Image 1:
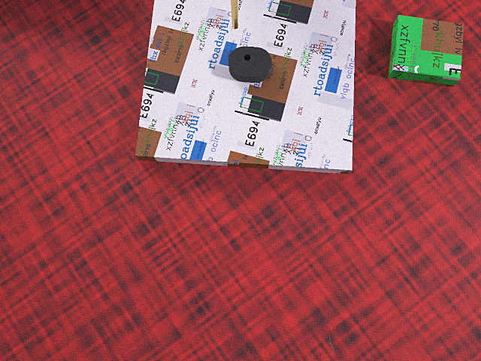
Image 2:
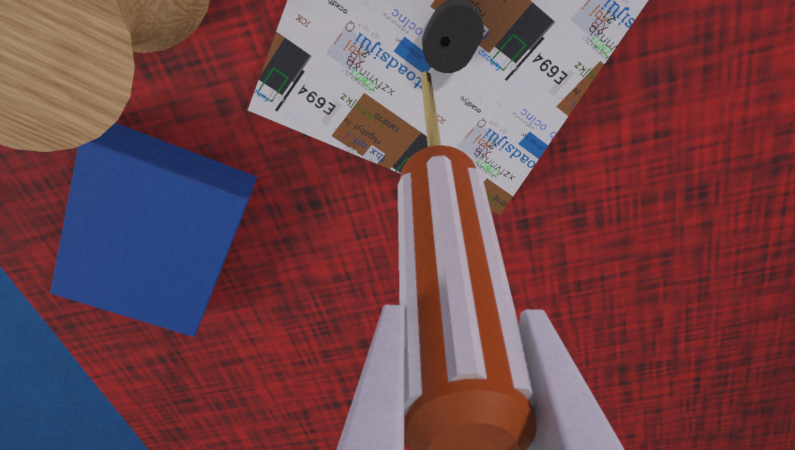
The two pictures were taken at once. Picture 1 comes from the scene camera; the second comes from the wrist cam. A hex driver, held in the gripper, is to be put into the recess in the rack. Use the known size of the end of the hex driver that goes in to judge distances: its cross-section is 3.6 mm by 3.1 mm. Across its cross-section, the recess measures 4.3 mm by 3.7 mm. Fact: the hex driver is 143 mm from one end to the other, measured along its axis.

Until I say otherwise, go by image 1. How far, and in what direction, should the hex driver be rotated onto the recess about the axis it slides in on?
24 degrees clockwise

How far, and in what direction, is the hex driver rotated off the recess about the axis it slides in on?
24 degrees counterclockwise

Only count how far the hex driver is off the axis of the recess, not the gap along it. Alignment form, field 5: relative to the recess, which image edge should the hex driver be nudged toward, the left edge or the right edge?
Right edge

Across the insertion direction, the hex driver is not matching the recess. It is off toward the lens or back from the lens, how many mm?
Back from the lens, 6 mm.

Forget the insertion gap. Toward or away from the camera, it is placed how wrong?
Too far away from the camera

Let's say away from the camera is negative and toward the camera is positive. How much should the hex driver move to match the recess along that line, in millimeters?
+6 mm
